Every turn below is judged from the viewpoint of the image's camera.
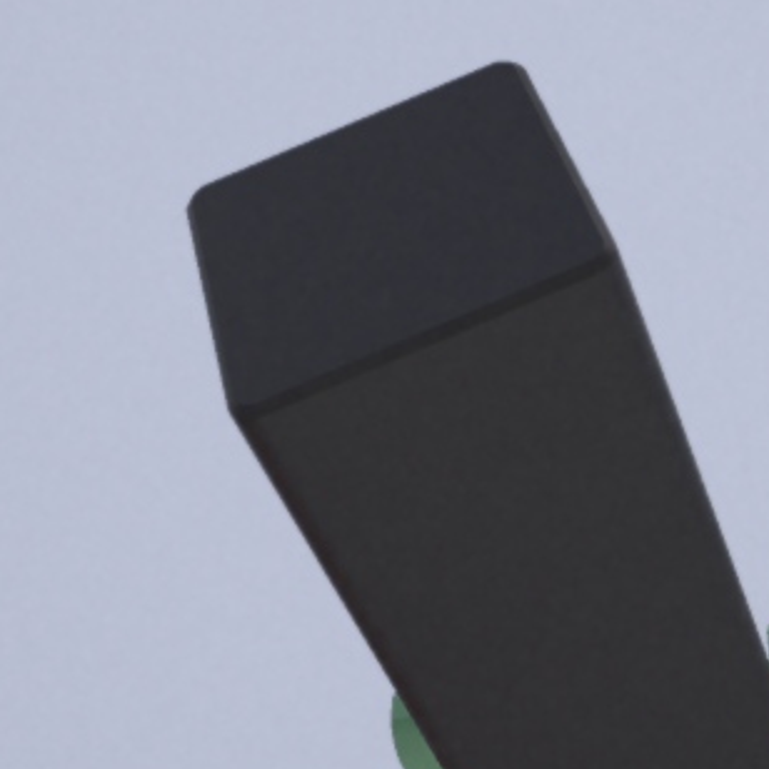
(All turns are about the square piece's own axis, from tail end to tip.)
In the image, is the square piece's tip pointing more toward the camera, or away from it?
toward

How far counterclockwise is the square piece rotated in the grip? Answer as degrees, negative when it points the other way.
17
